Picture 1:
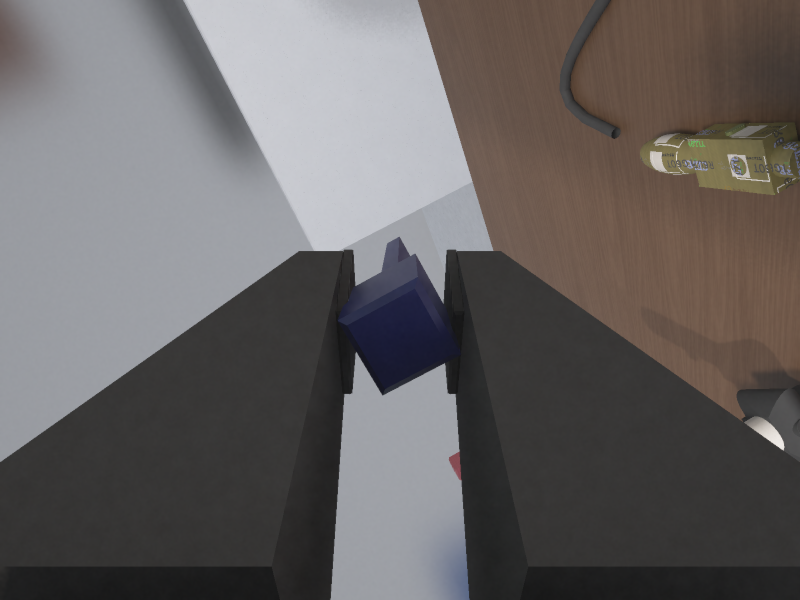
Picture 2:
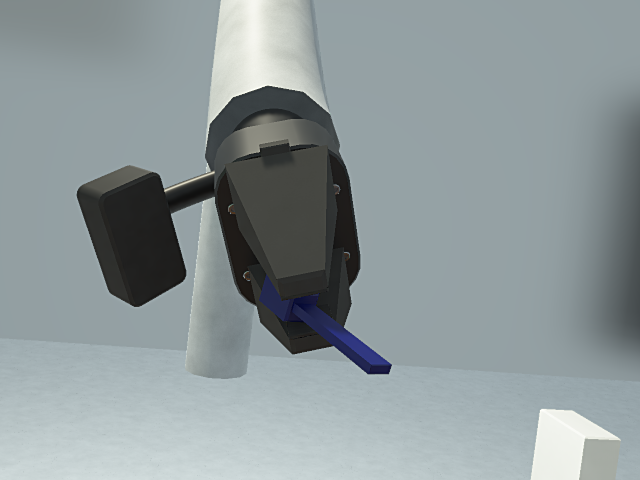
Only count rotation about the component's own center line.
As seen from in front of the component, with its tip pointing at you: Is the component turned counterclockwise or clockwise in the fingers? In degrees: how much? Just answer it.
Clockwise, 29 deg

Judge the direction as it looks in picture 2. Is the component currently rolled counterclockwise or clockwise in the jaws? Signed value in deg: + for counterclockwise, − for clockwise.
-29
